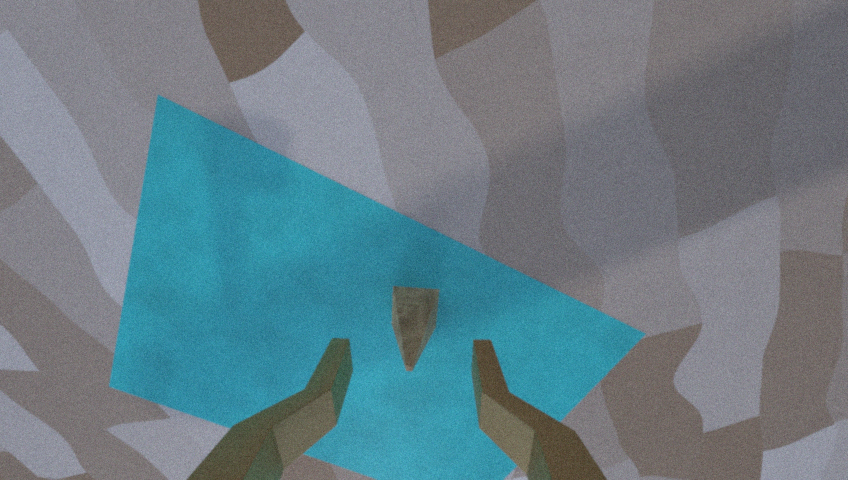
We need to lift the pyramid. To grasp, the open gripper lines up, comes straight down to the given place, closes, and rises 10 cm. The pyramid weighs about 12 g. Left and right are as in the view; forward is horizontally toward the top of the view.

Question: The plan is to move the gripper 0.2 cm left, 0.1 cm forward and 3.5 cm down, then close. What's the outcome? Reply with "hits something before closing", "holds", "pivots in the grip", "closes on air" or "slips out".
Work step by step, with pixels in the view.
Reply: Open fingertips: (361, 308) and (461, 309)
Their height above the table: 3.3 cm
Way in: clear.
Between the pads: nothing. They close 0.4 cm to the side of it.
Answer: closes on air

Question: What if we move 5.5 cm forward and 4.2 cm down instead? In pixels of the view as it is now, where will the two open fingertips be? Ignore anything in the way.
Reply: (360, 213) and (469, 213)

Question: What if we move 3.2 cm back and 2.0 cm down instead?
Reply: (364, 374) and (464, 375)

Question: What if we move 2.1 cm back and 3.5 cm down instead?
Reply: (368, 340) and (463, 341)

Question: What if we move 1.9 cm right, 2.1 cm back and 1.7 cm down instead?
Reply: (396, 363) and (501, 364)
